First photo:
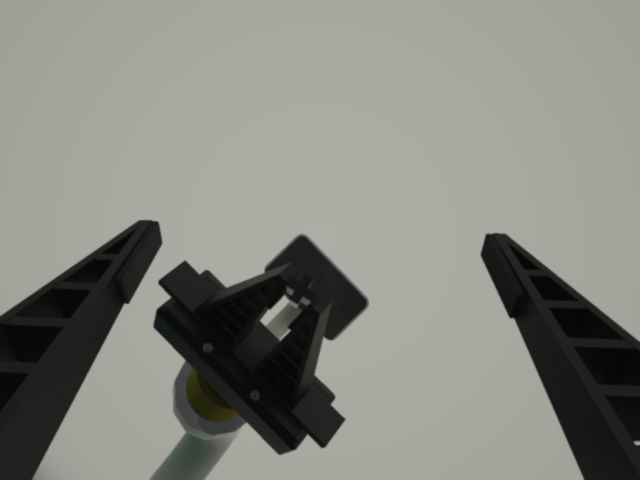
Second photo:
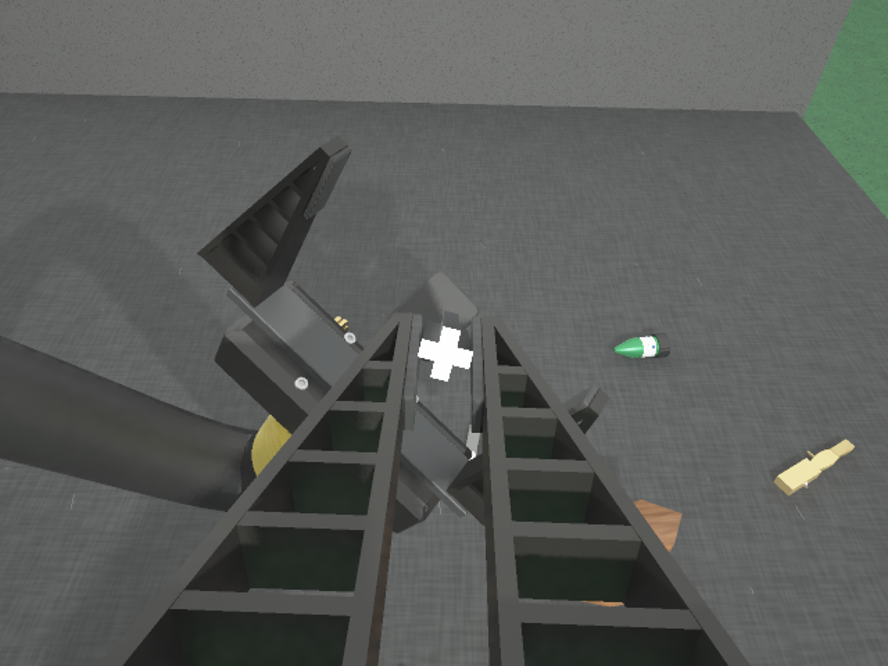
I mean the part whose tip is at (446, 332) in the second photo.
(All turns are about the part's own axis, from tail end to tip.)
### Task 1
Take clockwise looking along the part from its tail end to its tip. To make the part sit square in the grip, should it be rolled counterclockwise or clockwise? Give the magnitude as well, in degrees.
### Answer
Counterclockwise, 12°
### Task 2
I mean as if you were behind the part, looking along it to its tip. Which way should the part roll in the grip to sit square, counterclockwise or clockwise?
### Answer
Counterclockwise
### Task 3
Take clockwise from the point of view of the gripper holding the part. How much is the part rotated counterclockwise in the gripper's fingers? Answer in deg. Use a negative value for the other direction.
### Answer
-12
